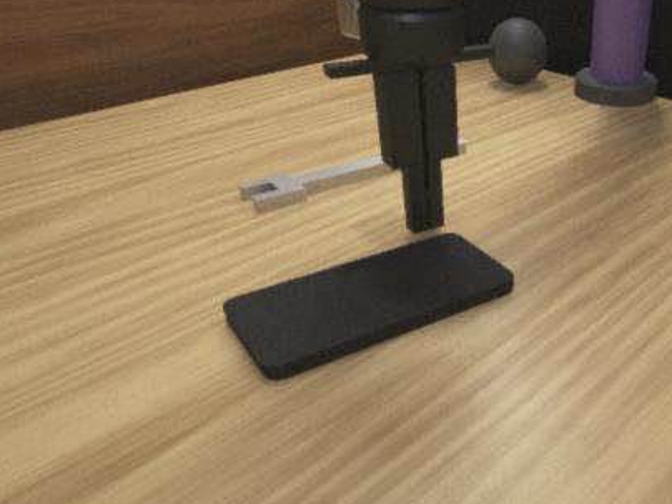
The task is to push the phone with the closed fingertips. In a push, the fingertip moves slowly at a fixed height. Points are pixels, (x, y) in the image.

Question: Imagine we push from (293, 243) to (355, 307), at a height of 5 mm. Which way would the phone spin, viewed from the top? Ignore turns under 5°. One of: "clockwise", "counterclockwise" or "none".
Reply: counterclockwise
